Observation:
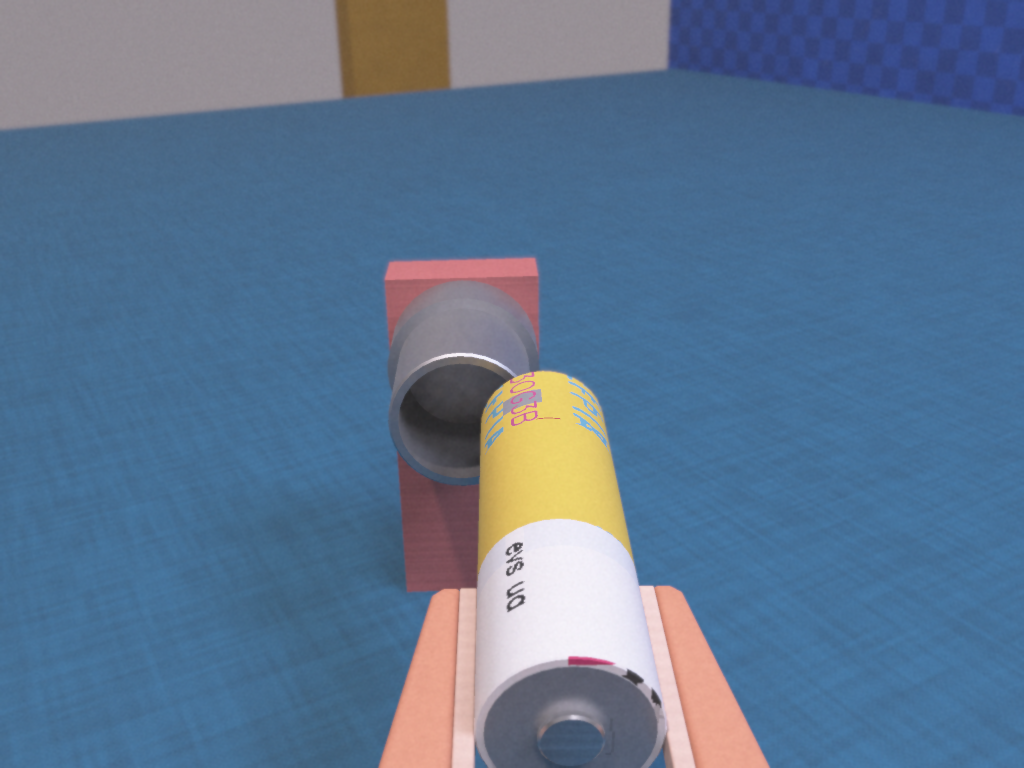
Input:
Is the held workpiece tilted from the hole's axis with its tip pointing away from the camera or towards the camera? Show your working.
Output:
Tip at [542, 425]
50 mm back along its center line: [559, 614]
If it were straight, that would be at [565, 599]
The difference has a component of 15.0 px away from the camera
At about 6.58 px/mm, that's 15.0 / 6.58 = 2.3 mm
Its back end leans asin(2.3 / 50) = 3° that way, so its tip points towards the camera
So: towards
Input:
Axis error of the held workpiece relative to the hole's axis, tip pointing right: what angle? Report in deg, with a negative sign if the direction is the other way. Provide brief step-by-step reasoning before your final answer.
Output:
Tip at [542, 425]
50 mm back along its center line: [559, 614]
If it were straight, that would be at [565, 599]
The difference has a component of 6.2 px left
At about 7.95 px/mm, that's 6.2 / 7.95 = 0.8 mm
Its back end leans asin(0.8 / 50) = 1° that way, so its tip points right
So: +1
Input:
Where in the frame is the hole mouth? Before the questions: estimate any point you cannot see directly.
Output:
[461, 422]
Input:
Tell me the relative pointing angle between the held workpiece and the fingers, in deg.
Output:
0
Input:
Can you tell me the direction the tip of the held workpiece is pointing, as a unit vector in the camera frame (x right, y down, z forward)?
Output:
[-0.02, -0.44, 0.90]
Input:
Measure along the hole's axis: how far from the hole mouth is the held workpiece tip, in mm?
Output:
2.9 mm
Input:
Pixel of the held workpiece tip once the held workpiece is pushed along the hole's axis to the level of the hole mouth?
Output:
[541, 418]
